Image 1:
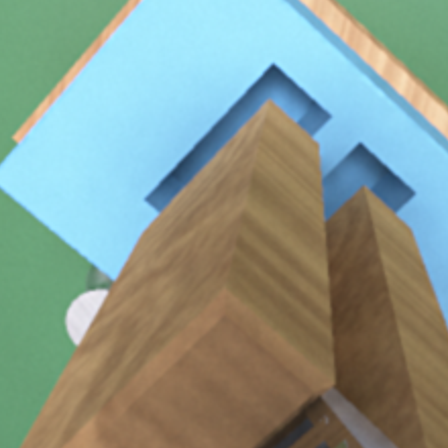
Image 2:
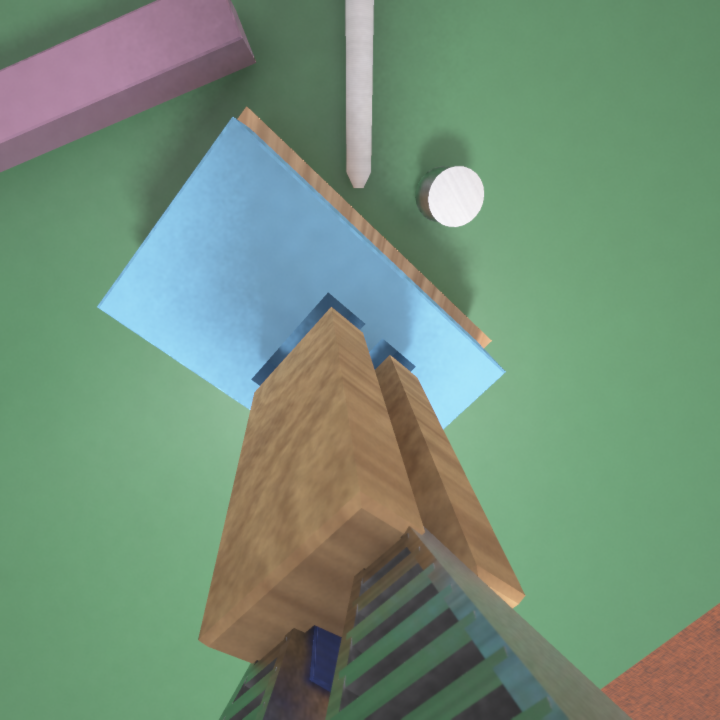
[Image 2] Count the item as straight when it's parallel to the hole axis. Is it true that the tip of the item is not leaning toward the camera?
No

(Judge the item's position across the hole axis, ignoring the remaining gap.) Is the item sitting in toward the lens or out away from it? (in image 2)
in
